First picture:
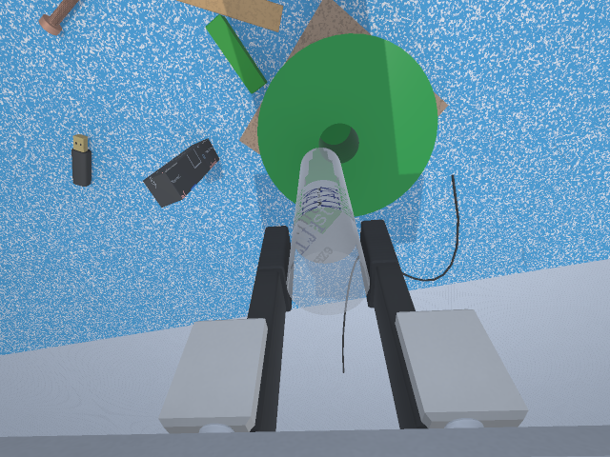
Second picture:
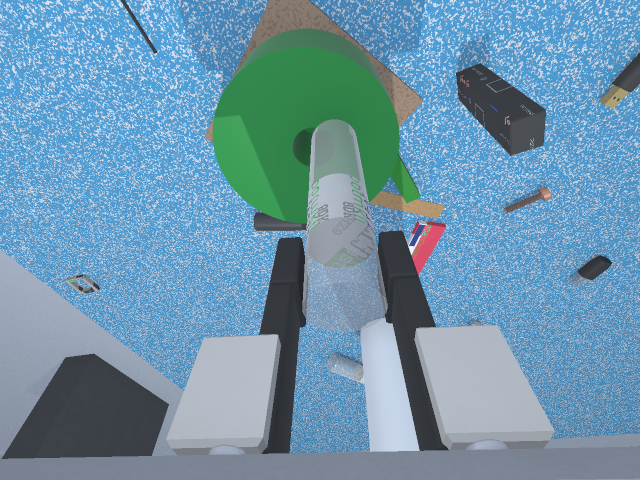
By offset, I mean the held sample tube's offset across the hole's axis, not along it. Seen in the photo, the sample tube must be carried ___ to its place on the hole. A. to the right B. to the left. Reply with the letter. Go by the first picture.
A
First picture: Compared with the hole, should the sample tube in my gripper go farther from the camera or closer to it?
It should go closer to the camera.
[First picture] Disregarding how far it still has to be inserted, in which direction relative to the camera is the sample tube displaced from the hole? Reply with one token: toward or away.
away
